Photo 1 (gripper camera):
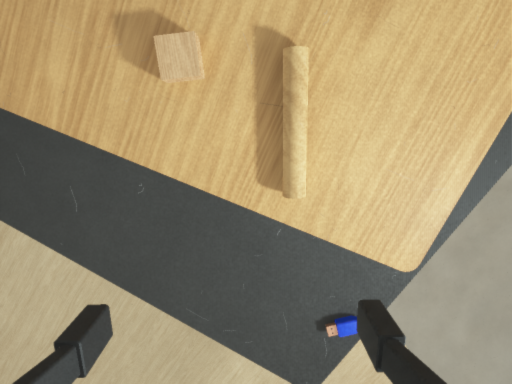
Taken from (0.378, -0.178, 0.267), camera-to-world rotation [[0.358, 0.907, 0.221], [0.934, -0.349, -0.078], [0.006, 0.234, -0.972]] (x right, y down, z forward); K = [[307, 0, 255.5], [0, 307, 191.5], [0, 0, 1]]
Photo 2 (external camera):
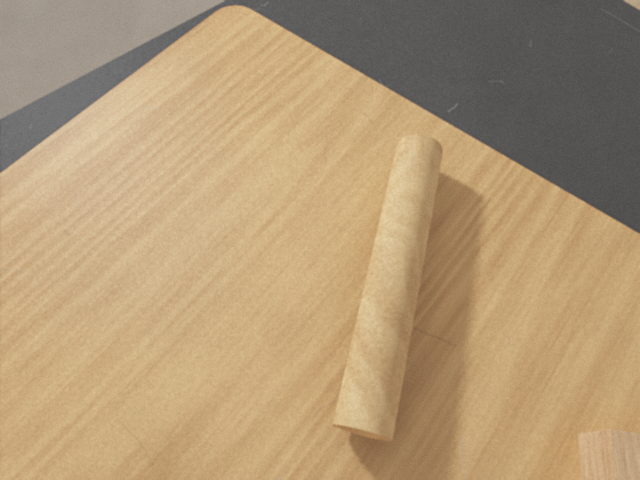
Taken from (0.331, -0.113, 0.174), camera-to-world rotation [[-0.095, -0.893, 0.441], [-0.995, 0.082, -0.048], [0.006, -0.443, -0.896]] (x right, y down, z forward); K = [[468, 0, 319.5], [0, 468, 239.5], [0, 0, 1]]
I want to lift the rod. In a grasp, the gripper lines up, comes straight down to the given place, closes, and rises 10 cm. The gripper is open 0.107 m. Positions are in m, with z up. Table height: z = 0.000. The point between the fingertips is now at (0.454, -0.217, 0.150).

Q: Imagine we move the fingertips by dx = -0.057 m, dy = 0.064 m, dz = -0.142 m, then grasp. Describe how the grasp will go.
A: It's held firmly, and lifts cleanly.

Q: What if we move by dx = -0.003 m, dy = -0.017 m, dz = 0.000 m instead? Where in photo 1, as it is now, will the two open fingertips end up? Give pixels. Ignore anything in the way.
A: (73, 327) and (317, 323)

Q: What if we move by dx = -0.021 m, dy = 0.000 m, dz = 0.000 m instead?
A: (88, 279) and (342, 275)
